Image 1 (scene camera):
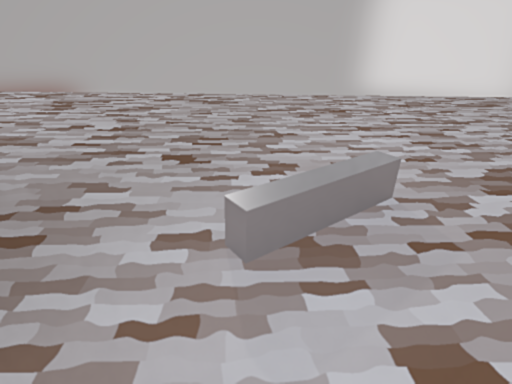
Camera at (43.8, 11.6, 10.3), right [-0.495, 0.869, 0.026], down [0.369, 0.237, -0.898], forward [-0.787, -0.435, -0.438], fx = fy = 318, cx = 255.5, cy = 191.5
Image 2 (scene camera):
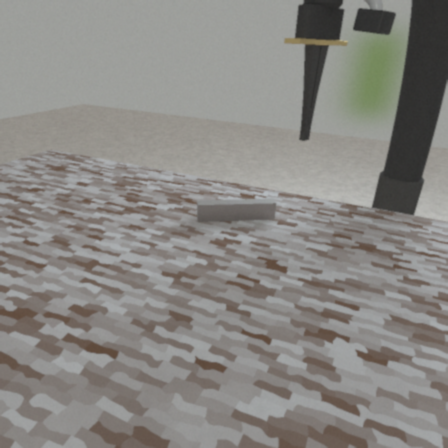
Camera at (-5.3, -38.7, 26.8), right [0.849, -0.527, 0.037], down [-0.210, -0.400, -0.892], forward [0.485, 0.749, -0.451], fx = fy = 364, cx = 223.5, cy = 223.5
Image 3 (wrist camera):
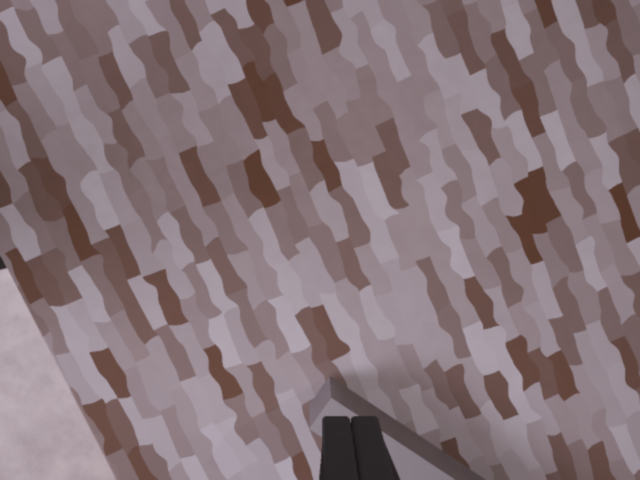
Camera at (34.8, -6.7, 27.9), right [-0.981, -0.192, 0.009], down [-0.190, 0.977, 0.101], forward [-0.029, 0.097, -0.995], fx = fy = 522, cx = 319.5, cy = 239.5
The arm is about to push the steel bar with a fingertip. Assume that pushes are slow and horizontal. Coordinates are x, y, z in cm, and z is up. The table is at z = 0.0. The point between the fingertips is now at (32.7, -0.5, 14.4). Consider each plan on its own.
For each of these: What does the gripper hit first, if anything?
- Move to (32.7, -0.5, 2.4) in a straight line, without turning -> Nothing
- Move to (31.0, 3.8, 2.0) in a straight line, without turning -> The steel bar
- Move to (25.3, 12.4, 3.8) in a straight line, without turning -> Nothing
